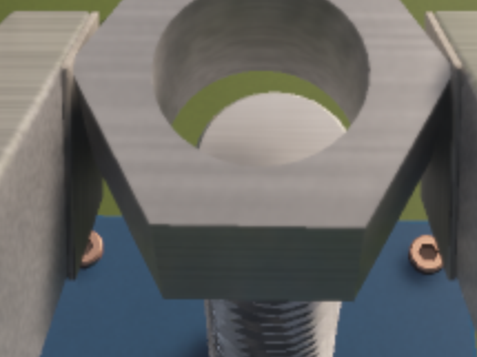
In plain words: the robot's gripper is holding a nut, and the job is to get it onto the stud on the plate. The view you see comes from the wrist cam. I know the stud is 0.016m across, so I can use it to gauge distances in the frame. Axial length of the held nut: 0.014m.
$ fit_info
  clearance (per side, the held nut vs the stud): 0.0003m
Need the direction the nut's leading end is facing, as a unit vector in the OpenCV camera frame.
[0.00, 0.66, 0.75]
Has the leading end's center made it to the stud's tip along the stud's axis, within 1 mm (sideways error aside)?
no
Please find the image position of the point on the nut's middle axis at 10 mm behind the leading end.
(260, 91)
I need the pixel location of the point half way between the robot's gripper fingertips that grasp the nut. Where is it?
(261, 105)
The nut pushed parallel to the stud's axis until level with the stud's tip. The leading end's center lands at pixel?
(261, 195)
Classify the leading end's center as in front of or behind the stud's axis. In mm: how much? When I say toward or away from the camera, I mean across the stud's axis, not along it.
3.5 mm in front
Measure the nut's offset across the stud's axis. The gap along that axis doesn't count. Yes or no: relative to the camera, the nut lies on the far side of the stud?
No
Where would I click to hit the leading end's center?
(261, 153)
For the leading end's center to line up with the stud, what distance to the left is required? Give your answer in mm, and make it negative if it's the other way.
-1.2
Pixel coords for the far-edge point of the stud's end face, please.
(275, 93)
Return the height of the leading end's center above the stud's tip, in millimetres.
7.9
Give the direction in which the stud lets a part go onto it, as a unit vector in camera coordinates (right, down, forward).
[0.00, 0.66, 0.75]
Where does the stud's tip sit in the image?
(274, 160)
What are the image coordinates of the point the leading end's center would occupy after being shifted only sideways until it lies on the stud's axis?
(275, 117)
